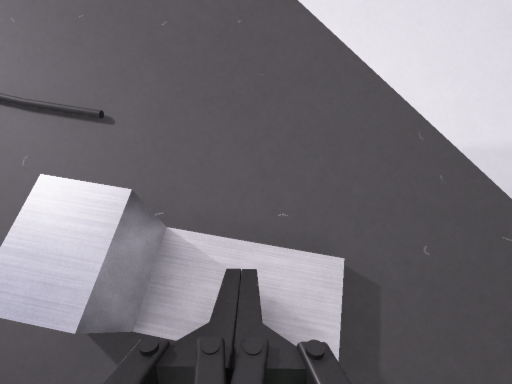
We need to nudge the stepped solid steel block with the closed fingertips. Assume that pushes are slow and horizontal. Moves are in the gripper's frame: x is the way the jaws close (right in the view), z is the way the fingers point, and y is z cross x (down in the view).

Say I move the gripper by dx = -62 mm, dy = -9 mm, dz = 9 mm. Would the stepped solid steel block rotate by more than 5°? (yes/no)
no
